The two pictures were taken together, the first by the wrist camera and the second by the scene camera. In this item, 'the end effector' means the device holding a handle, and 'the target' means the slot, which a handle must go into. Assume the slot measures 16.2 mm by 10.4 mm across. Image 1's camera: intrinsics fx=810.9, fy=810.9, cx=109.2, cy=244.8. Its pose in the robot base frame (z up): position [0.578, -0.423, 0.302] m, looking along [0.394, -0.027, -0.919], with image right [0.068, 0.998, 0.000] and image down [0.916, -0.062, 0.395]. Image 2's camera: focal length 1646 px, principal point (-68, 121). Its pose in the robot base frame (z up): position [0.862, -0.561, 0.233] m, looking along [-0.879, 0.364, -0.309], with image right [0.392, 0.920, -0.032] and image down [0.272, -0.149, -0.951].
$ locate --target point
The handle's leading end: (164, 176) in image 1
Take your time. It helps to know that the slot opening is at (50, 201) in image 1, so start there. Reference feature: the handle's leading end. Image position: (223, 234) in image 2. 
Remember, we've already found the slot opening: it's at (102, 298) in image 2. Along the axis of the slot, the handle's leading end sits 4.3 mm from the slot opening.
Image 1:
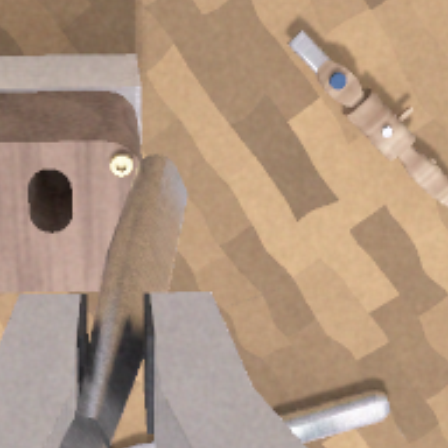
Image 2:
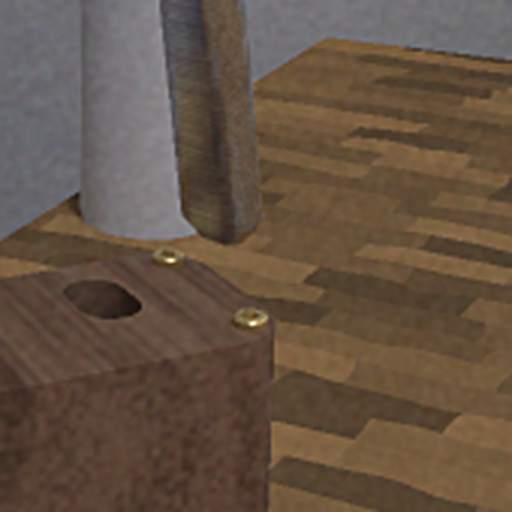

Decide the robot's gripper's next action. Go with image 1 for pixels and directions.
Tilt the handle's back end 10 degrees right and 7 degrees closer to the camera, pivoting on its leading end. Roll it 24 degrees clockwise, as seen from its back end. Shift the handle 26 mm left and 8 mm farther from the camera. Then slide it straight in.

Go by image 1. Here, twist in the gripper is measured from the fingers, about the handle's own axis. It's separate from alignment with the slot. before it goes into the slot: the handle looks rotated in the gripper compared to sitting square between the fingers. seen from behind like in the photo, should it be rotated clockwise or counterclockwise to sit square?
clockwise
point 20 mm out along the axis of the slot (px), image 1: (44, 233)
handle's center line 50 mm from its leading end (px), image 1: (131, 295)
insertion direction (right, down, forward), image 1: [0.00, -0.40, 0.92]
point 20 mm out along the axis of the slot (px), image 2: (102, 184)
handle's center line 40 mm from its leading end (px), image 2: (204, 24)
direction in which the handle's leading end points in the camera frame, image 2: [0.16, 0.88, 0.45]
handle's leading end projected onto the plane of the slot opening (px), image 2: (223, 257)
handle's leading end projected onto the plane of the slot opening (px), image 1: (163, 171)

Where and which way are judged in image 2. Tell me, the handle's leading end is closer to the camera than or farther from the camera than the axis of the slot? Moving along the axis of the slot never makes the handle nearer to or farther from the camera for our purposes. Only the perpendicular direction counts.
farther

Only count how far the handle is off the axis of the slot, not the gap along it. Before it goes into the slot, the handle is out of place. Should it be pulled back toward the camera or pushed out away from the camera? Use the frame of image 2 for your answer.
Pulled back
